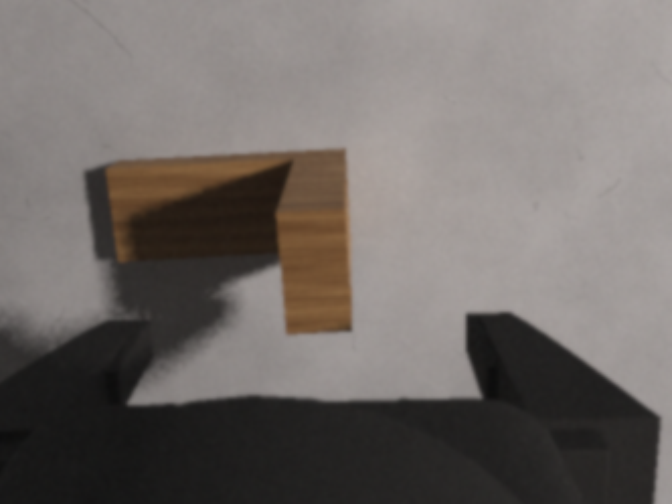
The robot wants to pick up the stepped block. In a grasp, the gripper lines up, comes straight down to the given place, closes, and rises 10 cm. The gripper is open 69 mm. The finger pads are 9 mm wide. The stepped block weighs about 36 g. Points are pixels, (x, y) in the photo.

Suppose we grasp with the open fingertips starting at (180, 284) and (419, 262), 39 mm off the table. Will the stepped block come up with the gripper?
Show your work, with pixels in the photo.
Way in: clear.
The fingers overlap it by 36 mm from their tips.
Width at the pads: 16 mm
Once gripped, the pads press on it head-on.
Weight: about 36 g
Center of mass: (272, 218), 20 mm horizontally from the middle of where it's gripped
The pads can hold that.
Answer: Yes
